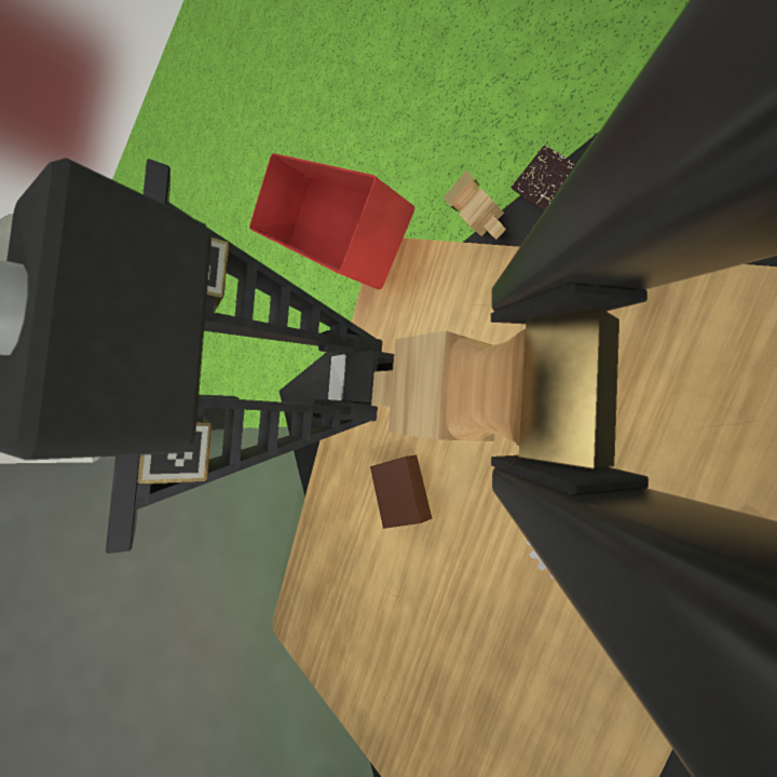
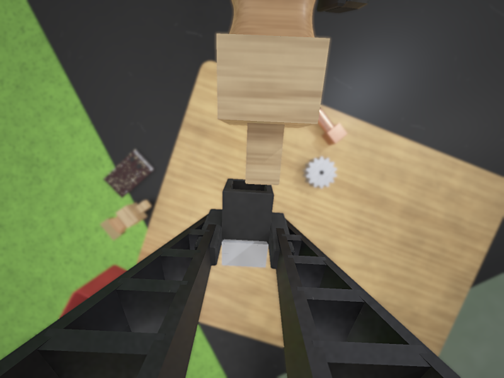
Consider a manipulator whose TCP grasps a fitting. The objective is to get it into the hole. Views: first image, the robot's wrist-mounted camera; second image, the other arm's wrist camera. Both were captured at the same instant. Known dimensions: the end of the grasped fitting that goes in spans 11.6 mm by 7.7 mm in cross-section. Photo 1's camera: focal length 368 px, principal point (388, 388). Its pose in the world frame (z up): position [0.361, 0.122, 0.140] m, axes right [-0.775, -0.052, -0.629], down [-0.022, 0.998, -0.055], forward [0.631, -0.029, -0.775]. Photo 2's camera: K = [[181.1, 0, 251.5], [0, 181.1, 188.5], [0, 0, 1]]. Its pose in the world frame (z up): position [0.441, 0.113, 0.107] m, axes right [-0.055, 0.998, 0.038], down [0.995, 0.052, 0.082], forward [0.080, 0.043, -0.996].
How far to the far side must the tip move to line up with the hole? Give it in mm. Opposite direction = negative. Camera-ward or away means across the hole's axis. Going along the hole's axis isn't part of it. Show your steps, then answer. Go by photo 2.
Photo 2: tip at (261, 181), hole at (248, 185)
Photo 1: tip at (381, 389), hole at (387, 378)
Let g be the gap along the axis, d the offset away from photo 2's camera, and s the offset to the right in photo 2
s ≈ 4.8 mm
In photo 2 it looks 1.5 mm out along the axis: 0.93 g + 0.36 d - 0.01 s = 1.5
In photo 1 it looks -2.4 mm out along the axis: 0.55 g + 0.82 d - 0.14 s = -2.4
Solving: g = 3.4 mm, d = -4.4 mm
Answer: 4.4
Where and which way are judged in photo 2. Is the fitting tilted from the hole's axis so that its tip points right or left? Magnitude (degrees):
right, 1°
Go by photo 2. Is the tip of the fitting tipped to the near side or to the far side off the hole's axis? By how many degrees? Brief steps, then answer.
If it were straight, the fitting would be seen about 70° from end-on
It's seen about 76° from end-on
Its tail end leans 76 - 70 = 6° to the far side, so its tip points to the near side
Answer: near side, 6°
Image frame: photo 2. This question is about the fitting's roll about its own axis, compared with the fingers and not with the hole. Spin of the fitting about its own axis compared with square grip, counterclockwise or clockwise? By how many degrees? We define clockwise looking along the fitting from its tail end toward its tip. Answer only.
clockwise, 6°
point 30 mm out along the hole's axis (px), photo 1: (443, 376)
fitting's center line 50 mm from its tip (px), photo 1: (509, 389)
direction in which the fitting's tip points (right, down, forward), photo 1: [-0.64, 0.01, 0.77]
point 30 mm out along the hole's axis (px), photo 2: (254, 99)
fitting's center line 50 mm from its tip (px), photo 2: (272, 10)
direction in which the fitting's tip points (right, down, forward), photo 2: [-0.05, 0.96, 0.27]
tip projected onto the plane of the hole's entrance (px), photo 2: (261, 190)
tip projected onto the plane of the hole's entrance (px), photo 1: (376, 389)
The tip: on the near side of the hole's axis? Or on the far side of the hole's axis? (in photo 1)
near side
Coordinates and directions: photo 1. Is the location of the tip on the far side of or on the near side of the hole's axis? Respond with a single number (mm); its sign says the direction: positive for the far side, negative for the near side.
-4.9
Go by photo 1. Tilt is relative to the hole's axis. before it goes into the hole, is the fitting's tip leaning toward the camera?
yes
